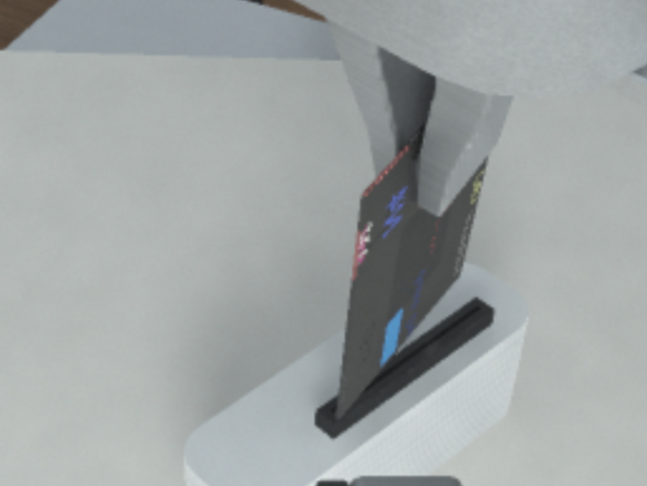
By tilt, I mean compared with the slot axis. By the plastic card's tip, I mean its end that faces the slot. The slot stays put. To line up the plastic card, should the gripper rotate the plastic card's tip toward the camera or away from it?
Rotate the tip 11° toward the camera.
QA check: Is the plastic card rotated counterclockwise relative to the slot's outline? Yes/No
Yes
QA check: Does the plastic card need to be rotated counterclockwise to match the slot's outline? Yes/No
No
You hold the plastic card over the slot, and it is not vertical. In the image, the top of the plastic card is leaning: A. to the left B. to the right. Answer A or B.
B
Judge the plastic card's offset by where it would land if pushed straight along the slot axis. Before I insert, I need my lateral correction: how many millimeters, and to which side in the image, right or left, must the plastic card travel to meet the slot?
2 mm, right
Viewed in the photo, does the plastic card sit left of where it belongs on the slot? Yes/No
Yes
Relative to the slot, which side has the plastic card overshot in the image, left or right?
Left
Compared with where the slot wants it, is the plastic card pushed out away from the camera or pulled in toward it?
Pulled in
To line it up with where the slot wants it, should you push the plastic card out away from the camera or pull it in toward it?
Push out
